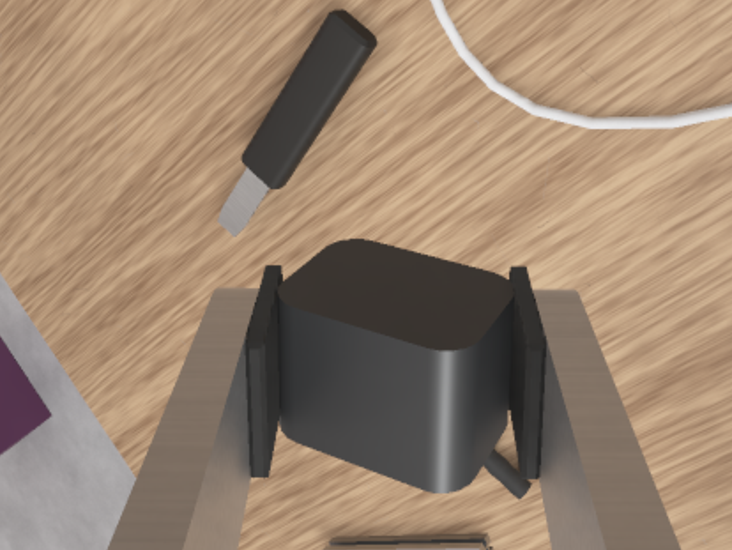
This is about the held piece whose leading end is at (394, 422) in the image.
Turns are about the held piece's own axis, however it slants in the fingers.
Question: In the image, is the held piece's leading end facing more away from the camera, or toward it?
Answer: away

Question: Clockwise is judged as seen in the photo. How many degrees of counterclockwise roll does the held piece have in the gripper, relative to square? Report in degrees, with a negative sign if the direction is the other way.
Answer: -26.9

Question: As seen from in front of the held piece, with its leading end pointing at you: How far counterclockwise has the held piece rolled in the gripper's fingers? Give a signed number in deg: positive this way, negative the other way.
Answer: 26.9
